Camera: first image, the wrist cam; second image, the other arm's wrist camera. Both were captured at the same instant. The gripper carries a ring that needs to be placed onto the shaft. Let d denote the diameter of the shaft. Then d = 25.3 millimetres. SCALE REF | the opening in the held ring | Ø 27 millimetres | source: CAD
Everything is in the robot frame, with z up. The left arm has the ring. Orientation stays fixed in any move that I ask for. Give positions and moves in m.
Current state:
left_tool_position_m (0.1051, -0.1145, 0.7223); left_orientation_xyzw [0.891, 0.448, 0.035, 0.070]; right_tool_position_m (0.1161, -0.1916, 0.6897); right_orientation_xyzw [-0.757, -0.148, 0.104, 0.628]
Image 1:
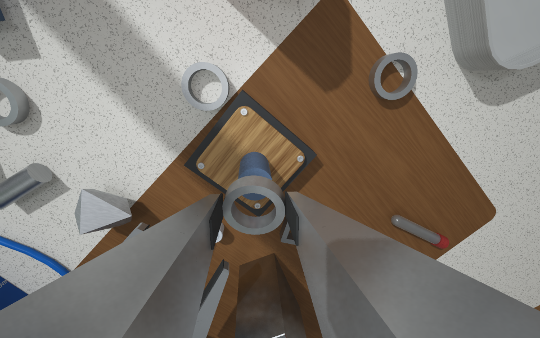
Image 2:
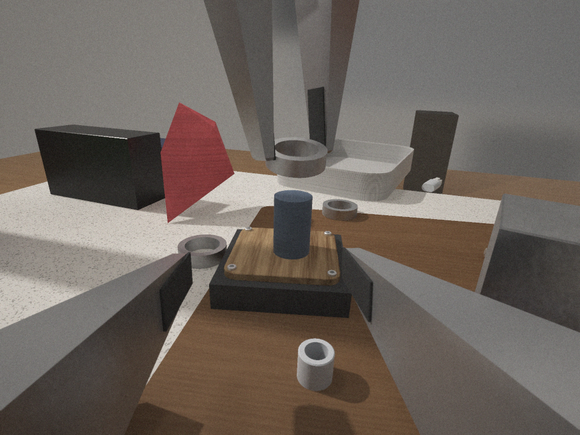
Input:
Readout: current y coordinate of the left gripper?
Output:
-0.1145 m

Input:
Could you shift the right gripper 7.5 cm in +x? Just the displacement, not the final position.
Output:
(0.0750, 0.0000, 0.0000)
